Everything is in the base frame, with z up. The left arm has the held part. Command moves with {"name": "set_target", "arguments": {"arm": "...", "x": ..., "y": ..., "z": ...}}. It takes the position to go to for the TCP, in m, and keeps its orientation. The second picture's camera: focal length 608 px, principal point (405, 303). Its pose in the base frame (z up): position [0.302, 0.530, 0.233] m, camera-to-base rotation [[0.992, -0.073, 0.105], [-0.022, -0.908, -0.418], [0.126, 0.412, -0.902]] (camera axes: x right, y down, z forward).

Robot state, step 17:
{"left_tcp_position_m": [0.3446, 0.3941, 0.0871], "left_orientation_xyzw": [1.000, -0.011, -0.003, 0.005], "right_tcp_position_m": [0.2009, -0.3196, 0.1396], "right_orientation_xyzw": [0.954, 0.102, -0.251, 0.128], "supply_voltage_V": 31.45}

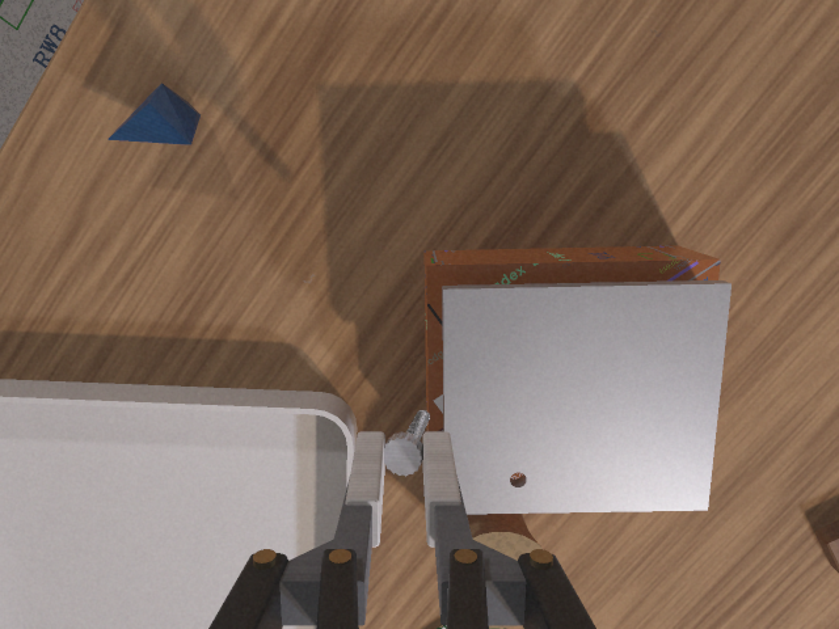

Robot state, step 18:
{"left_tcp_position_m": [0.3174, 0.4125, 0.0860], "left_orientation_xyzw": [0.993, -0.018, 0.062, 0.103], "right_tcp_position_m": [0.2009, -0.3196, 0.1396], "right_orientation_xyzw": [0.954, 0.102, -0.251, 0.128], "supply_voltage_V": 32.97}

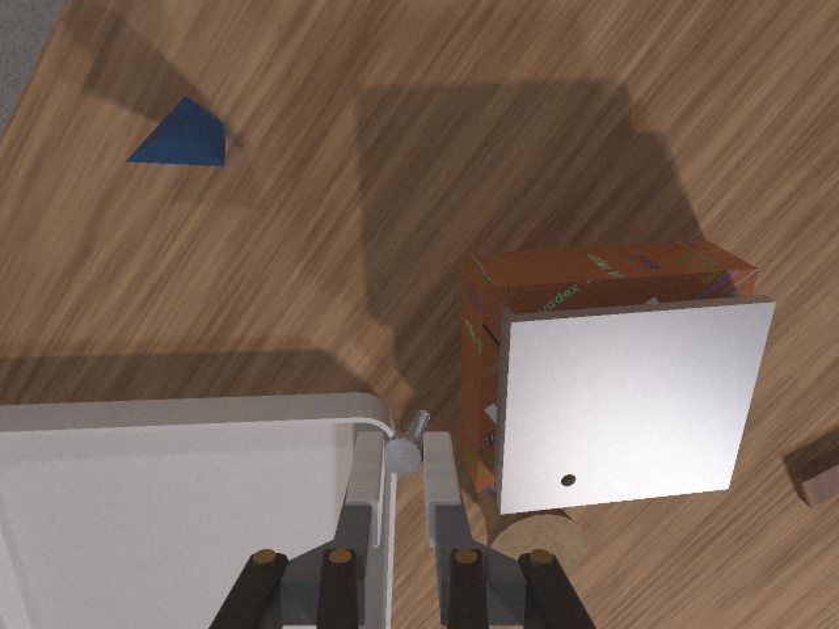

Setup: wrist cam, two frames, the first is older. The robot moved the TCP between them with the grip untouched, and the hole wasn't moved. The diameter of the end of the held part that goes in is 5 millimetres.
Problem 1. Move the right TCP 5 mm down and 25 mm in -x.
{"name": "set_target", "arguments": {"arm": "right", "x": 0.1759, "y": -0.3196, "z": 0.1346}}
